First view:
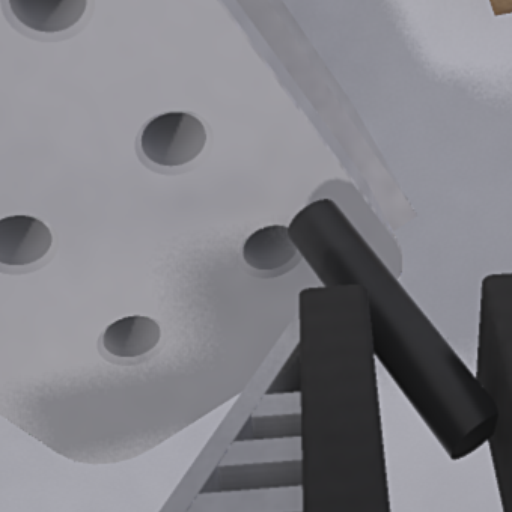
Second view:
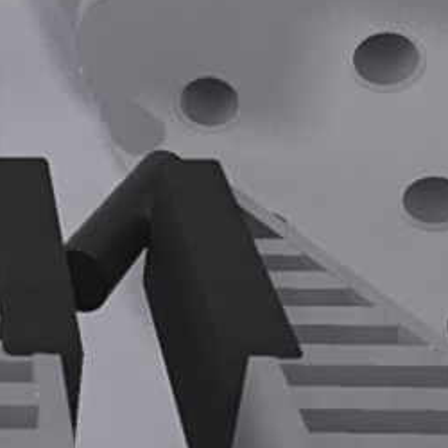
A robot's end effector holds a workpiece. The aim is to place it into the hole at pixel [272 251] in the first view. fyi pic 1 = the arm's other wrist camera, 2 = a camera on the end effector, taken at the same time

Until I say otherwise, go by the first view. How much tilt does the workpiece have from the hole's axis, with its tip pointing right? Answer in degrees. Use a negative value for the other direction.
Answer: -13
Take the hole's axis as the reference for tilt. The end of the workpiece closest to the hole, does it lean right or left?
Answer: It leans left.
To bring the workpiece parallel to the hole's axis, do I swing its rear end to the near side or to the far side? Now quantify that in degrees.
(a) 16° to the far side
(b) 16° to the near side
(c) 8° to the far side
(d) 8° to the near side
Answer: b
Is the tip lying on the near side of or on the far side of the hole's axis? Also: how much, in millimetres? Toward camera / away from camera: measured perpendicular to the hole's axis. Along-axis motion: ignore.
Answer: 6.6 mm to the near side
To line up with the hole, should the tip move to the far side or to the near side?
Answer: Far side
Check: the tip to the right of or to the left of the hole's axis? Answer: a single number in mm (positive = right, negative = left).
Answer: 5.5
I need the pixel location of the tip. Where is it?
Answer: x=312, y=220
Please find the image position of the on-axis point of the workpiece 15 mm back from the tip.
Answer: x=390, y=321
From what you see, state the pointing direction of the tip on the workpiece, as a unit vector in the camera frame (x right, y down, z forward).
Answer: [-0.54, -0.61, 0.57]
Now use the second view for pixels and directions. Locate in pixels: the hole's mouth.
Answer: x=209, y=105
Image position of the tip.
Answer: x=164, y=175
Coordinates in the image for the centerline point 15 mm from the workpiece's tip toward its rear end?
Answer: x=124, y=224
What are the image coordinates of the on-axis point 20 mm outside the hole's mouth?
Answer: x=210, y=211
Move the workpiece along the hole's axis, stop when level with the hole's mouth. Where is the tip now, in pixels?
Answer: x=166, y=151
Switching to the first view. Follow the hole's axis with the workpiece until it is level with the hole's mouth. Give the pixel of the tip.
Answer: x=301, y=194
